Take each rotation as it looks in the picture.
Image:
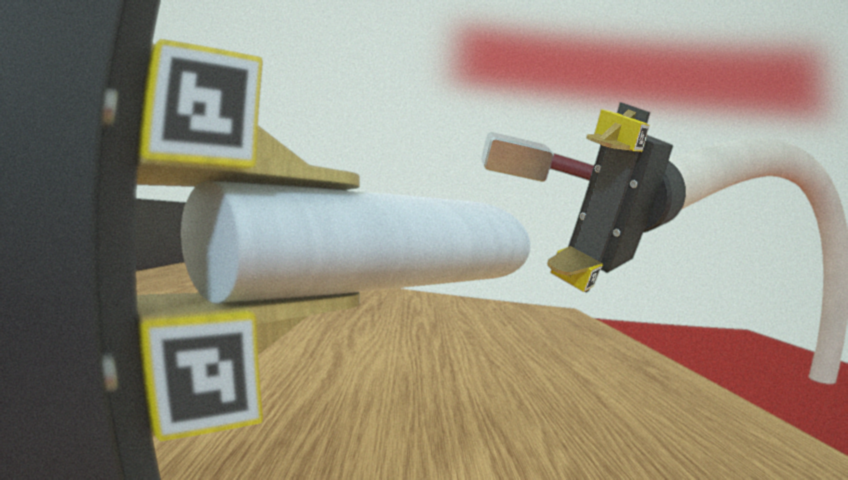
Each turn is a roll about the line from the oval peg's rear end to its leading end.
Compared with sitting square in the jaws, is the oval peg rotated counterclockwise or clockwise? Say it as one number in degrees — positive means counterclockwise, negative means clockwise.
-7
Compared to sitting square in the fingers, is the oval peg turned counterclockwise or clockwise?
Clockwise
